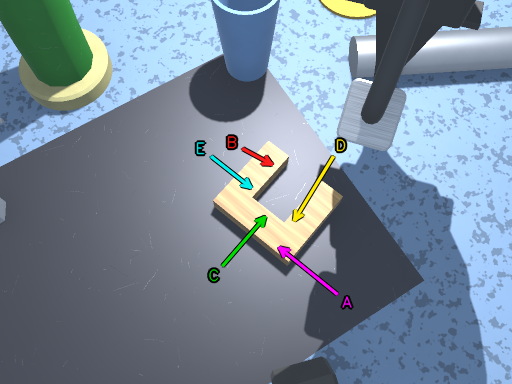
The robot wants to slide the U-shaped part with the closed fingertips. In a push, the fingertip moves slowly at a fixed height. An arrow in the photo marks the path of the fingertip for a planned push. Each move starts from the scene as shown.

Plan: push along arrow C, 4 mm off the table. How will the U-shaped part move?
It slides along with almost no turn.

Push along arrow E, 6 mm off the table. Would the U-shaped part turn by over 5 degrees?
No.

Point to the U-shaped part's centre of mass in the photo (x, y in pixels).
[274, 205]
